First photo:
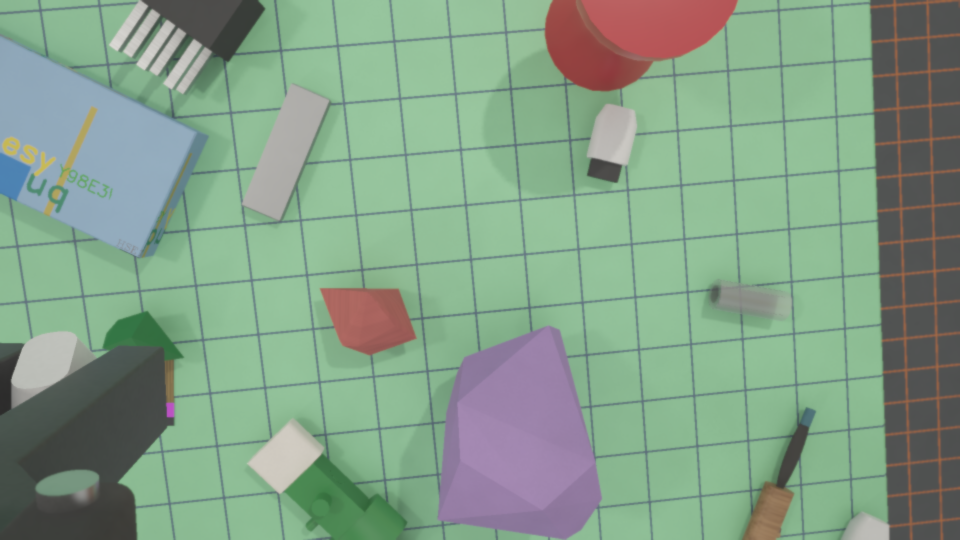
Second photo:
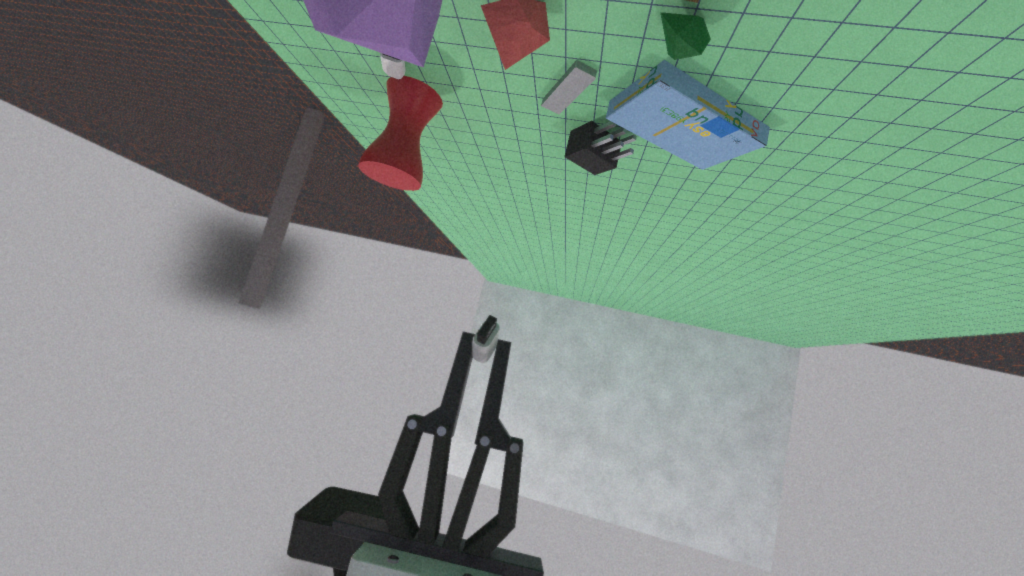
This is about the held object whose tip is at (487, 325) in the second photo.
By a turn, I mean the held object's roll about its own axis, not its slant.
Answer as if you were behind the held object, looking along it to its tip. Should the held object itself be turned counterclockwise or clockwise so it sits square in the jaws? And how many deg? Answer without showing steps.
Clockwise, 16°
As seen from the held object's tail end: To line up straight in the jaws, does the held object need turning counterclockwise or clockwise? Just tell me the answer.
Clockwise
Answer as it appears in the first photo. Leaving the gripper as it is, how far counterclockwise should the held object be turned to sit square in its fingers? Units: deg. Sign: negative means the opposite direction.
-16
